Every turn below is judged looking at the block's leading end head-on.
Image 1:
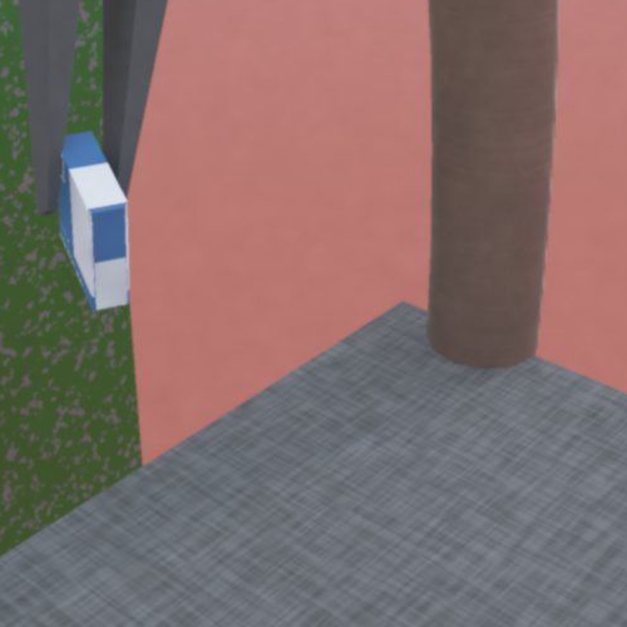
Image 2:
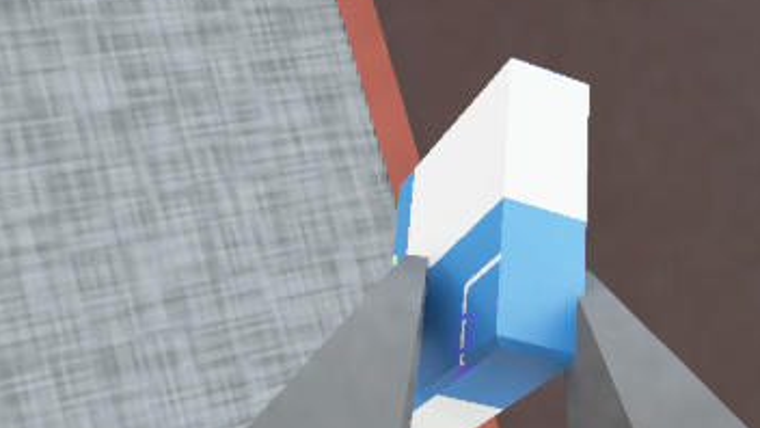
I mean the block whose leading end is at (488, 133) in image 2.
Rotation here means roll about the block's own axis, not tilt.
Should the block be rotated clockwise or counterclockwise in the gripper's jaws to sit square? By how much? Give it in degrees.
Clockwise, 22 deg
